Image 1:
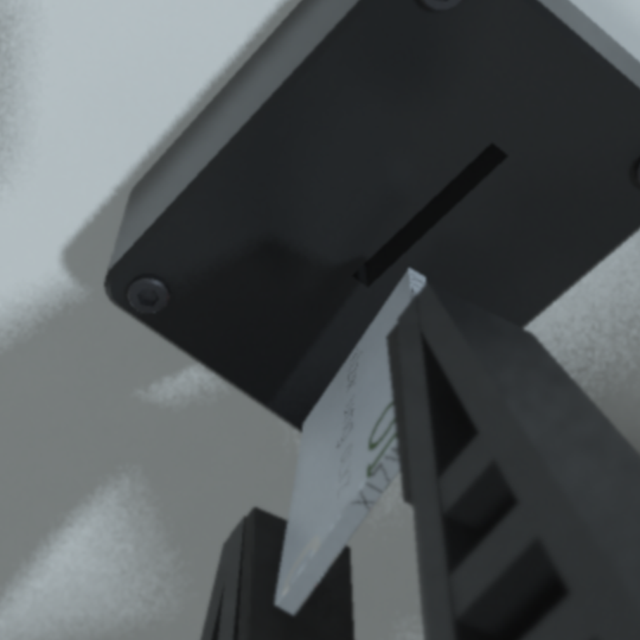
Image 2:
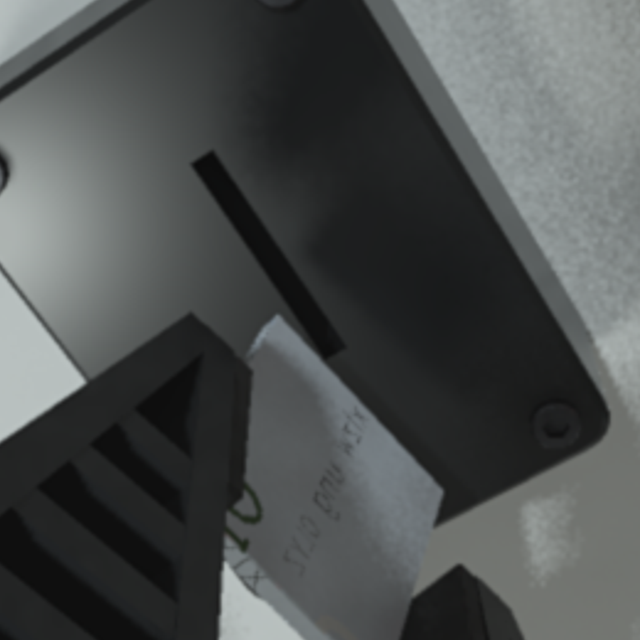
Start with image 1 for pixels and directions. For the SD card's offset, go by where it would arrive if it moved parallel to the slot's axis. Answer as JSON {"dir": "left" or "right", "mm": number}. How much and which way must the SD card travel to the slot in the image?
{"dir": "right", "mm": 9.8}
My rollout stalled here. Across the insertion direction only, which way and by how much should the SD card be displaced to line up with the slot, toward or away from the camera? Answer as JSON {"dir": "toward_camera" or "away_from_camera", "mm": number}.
{"dir": "toward_camera", "mm": 10.3}
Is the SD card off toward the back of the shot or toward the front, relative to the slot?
Toward the back
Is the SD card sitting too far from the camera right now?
Yes
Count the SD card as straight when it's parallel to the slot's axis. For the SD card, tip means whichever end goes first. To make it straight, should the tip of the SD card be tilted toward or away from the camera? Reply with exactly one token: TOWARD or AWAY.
TOWARD
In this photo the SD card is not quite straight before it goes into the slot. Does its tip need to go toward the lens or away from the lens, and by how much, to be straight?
Toward the lens, 10°
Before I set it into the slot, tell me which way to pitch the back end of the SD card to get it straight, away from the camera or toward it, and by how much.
Away from the camera by 10°
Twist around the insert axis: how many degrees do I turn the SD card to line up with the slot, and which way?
11°, clockwise
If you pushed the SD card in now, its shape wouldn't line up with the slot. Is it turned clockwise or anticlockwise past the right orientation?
It's turned anticlockwise past it.
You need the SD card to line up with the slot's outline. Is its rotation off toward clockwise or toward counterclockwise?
It's off toward counterclockwise.
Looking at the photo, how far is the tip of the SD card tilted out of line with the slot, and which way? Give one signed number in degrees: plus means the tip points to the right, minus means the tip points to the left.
3°
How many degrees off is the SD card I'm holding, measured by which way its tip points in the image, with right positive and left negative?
3°
